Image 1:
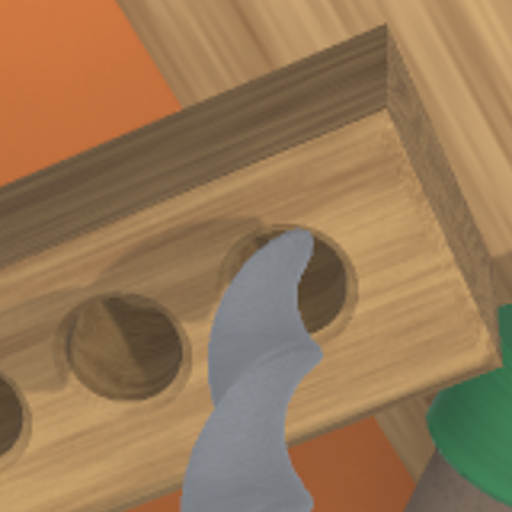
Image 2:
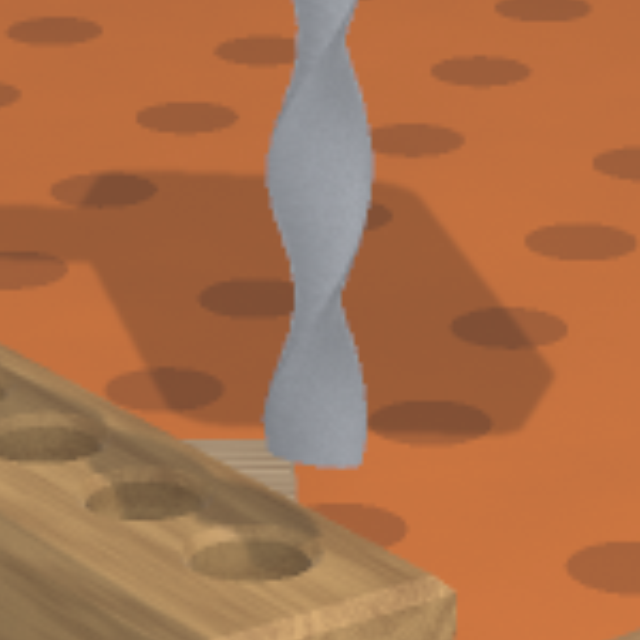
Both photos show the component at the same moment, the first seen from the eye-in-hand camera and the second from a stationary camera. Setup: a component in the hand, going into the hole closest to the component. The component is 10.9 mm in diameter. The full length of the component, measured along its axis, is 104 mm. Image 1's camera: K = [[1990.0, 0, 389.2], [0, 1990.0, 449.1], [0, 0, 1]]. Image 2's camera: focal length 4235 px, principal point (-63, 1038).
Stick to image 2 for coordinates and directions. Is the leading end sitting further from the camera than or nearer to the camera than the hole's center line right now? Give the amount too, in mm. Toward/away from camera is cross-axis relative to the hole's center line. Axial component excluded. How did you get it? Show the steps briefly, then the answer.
Image 2: leading end at (314, 456), hole at (250, 552)
Image 1: leading end at (275, 269), hole at (287, 289)
Let g be the gap along the axis, d the offset away from image 2's camera, and s the offset to the right in image 2
s ≈ 6.6 mm
In image 2 it looks 10.0 mm out along the axis: 0.92 g + 0.4 d = 10.0
In image 1 it looks -1.4 mm across the axis (right is positive): -0.99 d + 0.1 s = -1.4
Solving: g = 10.0 mm, d = 2.1 mm
So: Further, 2.1 mm
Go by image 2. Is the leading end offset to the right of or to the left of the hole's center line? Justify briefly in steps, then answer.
Leading end at (314, 456), hole at (250, 552)
Gap along the axis ≈ 10.1 mm
Pushed straight in, it lands at (313, 544)
Its miss has a component of 62.3 px to the right
Scale that way ≈ 9.44 px/mm
Offset = 62.3 / 9.44 = 6.6 mm
So: Right
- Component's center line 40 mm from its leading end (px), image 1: (252, 464)
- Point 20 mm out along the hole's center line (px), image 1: (278, 374)
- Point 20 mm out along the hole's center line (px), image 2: (252, 374)
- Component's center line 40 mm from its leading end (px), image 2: (320, 84)
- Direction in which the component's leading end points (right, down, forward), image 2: [0.03, 0.87, 0.50]
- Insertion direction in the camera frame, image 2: [0.03, 0.87, 0.50]
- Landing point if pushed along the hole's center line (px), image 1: (280, 230)
